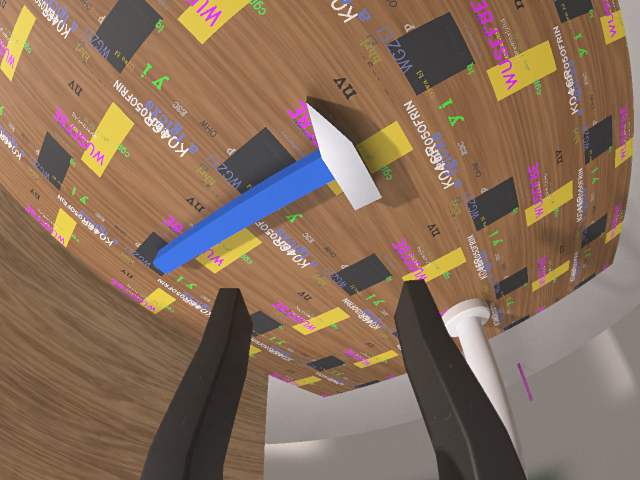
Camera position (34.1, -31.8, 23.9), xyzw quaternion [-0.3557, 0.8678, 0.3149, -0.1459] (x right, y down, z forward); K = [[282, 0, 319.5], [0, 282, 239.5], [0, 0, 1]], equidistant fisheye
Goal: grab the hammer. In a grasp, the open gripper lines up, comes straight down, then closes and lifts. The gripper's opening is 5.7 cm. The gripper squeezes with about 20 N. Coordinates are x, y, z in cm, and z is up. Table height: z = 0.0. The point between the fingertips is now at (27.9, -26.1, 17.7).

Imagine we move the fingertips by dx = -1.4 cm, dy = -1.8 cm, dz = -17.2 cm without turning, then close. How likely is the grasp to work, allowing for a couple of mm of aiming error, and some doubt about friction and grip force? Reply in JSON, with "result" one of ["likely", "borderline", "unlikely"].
{"result": "likely"}
